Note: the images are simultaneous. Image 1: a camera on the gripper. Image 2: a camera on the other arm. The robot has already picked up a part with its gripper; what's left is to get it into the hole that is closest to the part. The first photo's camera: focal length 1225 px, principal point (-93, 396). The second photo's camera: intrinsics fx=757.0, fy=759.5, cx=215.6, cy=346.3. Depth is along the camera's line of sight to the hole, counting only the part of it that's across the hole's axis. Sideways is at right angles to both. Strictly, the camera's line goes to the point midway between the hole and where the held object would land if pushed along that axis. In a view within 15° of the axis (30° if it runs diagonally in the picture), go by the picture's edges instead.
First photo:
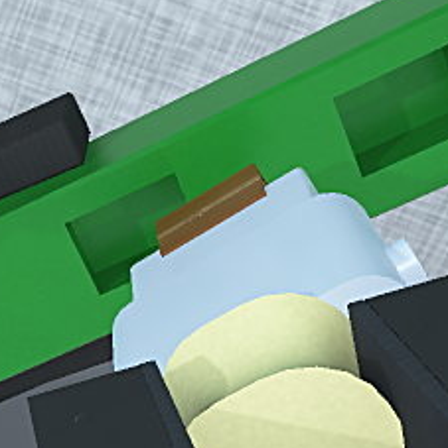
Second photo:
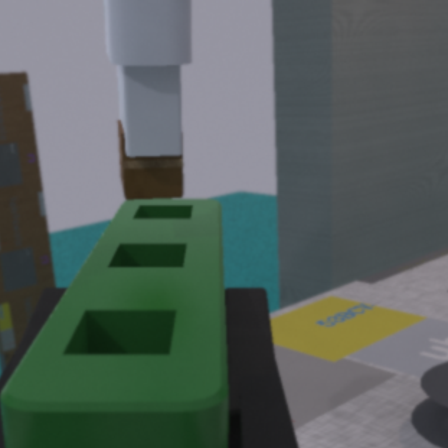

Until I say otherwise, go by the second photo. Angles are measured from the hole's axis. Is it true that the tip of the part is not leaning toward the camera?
Yes
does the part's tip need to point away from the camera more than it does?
no
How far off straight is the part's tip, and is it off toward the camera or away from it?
4.5°, away from the camera
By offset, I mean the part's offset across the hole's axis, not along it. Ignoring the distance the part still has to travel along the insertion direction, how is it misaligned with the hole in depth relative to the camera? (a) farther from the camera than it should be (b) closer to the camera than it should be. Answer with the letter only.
a
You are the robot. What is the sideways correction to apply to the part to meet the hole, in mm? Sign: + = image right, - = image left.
-0.6 mm
